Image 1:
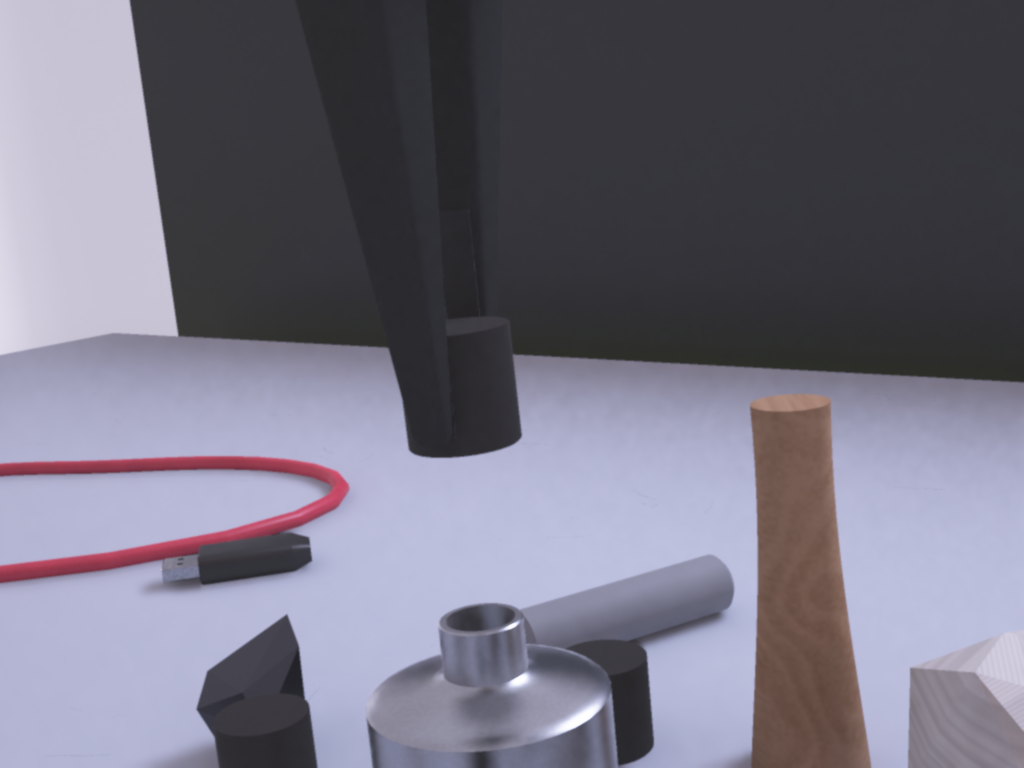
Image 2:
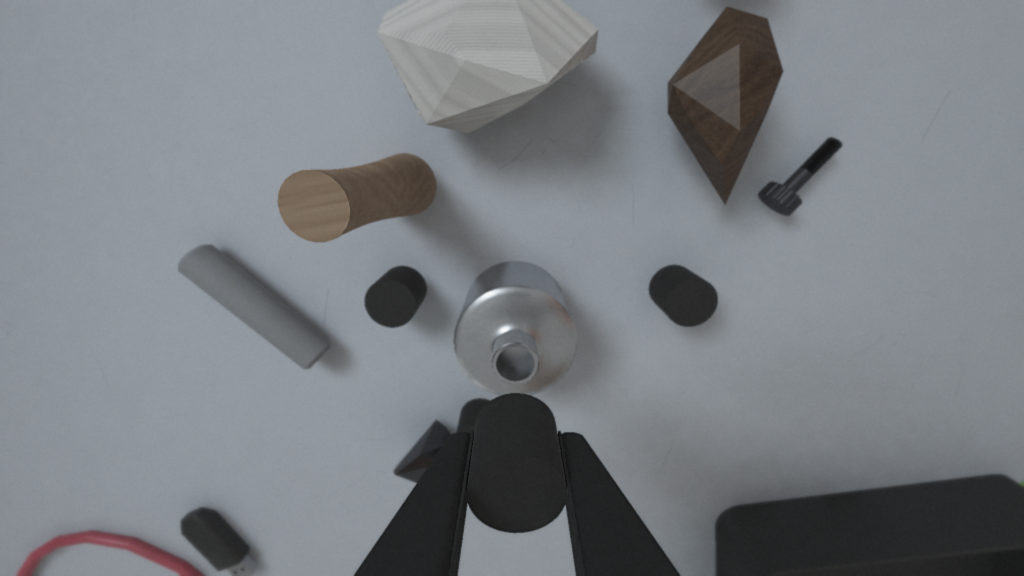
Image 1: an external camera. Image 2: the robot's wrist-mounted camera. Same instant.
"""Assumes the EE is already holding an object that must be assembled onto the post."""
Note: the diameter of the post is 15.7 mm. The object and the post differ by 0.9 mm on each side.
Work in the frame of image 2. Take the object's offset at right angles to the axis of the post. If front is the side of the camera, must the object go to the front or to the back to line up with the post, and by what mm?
To the back, 1 mm.
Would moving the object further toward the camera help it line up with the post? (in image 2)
No
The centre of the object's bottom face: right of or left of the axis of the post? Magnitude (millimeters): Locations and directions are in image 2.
0 mm
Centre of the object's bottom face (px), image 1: (465, 443)
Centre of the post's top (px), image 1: (480, 617)
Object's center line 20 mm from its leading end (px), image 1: (452, 332)
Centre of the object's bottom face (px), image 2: (515, 426)
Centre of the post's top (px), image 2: (515, 364)
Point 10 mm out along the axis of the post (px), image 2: (515, 380)
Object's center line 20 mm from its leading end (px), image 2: (516, 491)
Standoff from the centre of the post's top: 33 mm
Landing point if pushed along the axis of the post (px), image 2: (515, 362)
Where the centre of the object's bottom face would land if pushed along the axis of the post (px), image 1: (483, 618)
